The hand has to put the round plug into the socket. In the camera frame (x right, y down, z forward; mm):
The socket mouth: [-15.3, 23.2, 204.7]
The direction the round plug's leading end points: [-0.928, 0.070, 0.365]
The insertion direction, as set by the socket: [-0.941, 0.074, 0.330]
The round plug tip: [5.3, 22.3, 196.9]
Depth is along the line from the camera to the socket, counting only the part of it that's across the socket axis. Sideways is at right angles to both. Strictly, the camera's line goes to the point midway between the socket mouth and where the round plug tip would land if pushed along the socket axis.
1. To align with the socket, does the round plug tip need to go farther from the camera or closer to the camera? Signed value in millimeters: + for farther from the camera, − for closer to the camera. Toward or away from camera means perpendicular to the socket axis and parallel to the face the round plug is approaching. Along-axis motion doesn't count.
+0.5
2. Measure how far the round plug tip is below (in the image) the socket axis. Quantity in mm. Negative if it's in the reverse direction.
+0.7
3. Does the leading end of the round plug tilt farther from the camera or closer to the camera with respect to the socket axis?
farther
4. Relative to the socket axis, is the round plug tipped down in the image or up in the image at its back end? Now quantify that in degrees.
0°
